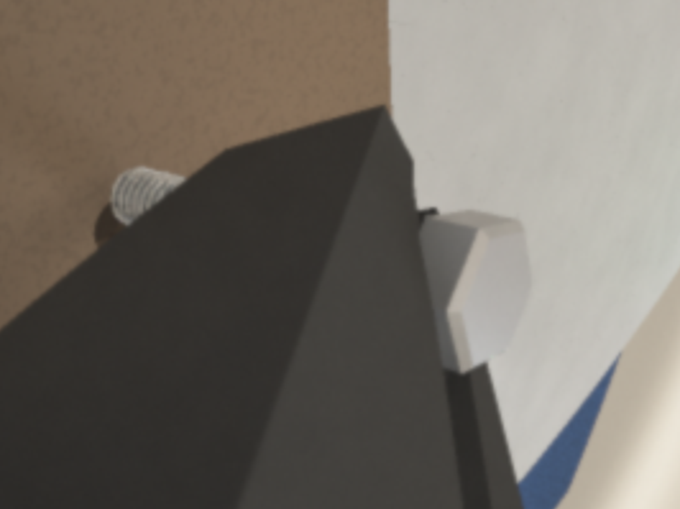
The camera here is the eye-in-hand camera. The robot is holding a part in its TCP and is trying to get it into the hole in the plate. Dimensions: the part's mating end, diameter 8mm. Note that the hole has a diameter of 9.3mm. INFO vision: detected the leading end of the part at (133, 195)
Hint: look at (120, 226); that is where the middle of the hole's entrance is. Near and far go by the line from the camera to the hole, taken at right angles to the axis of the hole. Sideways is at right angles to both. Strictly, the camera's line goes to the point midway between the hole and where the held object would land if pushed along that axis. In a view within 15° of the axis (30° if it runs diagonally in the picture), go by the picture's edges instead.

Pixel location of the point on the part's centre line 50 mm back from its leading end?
(446, 282)

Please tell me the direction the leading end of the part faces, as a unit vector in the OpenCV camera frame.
[-0.75, -0.18, 0.63]

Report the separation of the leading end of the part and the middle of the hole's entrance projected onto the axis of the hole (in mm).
4 mm

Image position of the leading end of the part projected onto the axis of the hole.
(136, 235)

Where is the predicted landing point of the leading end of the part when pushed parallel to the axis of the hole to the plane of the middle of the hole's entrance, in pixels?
(117, 186)

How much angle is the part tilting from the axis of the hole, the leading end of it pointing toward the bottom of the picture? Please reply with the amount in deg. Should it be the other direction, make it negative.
+7.1

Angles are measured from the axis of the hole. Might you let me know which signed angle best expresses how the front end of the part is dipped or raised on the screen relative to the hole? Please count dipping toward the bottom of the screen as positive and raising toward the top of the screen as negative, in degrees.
+7.1°

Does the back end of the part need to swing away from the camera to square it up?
Yes

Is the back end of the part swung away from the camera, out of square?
No

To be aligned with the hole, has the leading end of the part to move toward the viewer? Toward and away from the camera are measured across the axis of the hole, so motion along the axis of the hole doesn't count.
No

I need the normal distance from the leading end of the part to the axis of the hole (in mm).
6 mm
